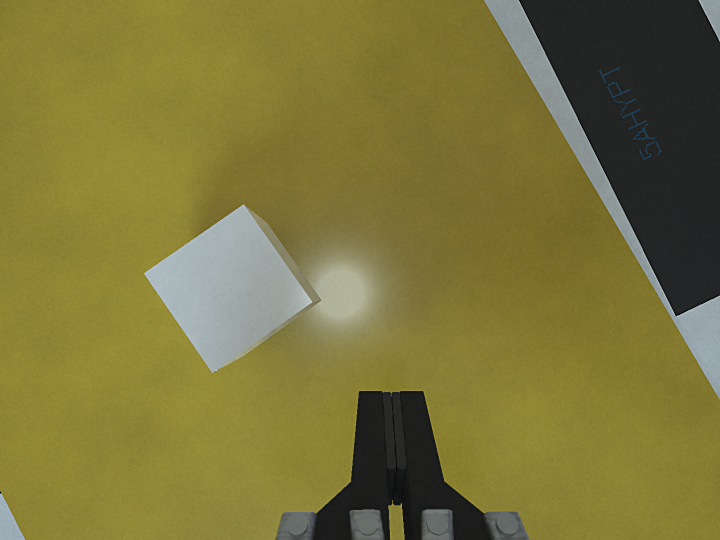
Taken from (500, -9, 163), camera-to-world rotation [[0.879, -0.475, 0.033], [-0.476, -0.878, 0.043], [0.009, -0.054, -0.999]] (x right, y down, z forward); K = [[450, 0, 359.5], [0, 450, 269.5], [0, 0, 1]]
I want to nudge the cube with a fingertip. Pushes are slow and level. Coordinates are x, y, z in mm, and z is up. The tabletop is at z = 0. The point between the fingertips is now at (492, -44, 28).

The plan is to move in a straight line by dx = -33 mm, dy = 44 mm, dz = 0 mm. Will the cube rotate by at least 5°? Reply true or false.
true

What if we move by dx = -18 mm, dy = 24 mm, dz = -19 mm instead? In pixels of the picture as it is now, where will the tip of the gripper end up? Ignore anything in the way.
(303, 360)

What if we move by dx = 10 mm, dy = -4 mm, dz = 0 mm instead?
(425, 406)
